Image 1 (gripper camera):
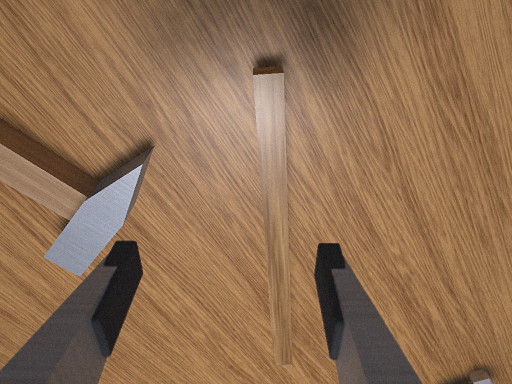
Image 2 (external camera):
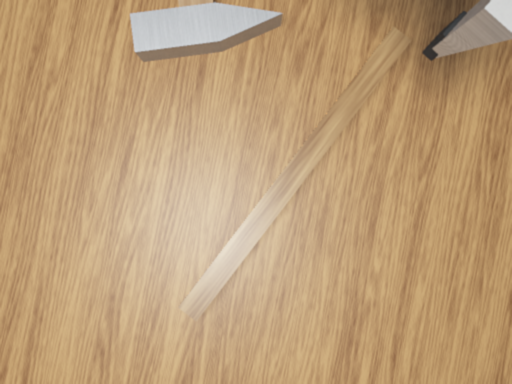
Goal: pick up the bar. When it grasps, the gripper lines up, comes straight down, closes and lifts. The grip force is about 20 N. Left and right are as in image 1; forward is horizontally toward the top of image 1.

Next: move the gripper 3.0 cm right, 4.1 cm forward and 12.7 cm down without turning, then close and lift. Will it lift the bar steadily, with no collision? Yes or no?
Yes

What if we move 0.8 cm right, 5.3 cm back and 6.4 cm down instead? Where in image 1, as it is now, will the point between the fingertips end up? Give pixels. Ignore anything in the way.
(253, 254)

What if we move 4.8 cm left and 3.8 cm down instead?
(130, 202)

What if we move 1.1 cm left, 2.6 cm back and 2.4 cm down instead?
(210, 266)
